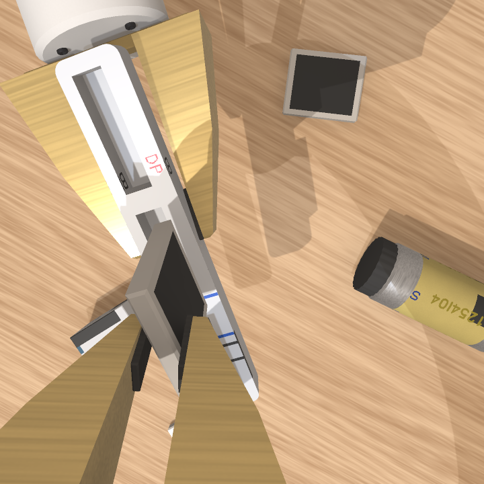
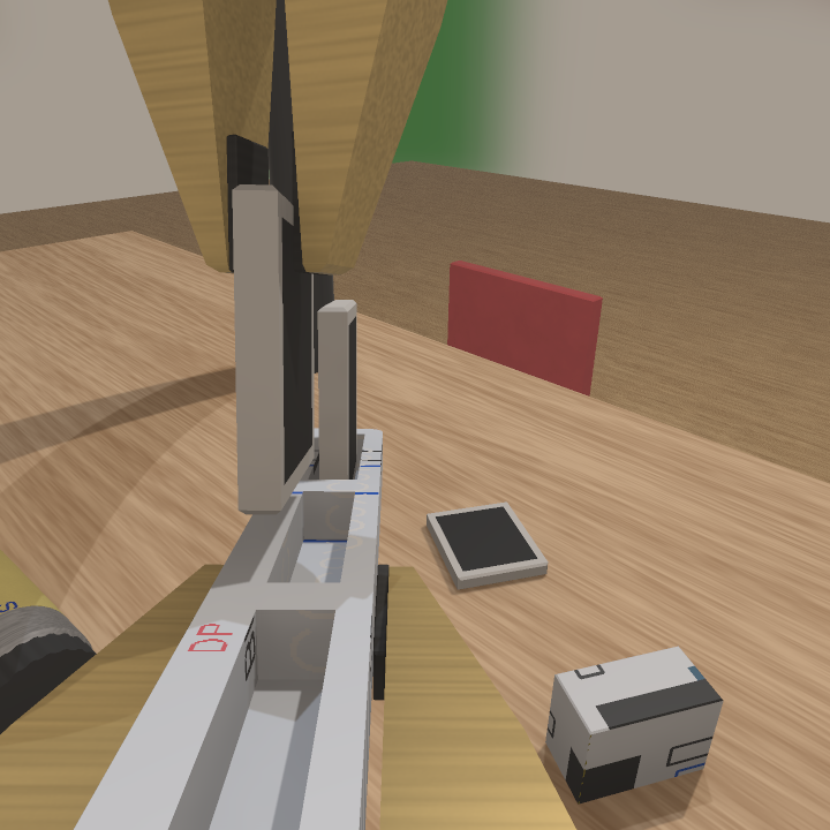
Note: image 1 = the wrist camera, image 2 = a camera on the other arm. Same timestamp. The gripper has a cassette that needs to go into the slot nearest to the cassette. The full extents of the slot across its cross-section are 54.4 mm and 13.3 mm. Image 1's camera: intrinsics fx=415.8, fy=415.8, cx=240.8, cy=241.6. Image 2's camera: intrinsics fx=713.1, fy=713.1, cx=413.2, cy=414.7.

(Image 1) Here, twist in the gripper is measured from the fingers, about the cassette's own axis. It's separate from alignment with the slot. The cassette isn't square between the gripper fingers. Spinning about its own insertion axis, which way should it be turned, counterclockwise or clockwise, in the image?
clockwise
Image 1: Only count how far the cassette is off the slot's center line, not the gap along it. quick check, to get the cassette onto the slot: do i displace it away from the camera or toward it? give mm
away from the camera, 4.3 mm
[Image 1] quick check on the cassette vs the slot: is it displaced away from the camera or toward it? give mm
toward the camera, 4.3 mm
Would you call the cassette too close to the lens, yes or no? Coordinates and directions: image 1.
Yes
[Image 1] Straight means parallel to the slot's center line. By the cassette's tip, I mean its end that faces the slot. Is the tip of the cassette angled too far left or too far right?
Too far left
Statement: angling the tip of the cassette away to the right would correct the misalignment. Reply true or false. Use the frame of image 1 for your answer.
true
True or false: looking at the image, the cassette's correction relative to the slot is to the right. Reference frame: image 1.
False
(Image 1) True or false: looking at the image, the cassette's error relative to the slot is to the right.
True
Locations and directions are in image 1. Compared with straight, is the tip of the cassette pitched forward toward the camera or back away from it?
The tip is pitched forward toward the camera.
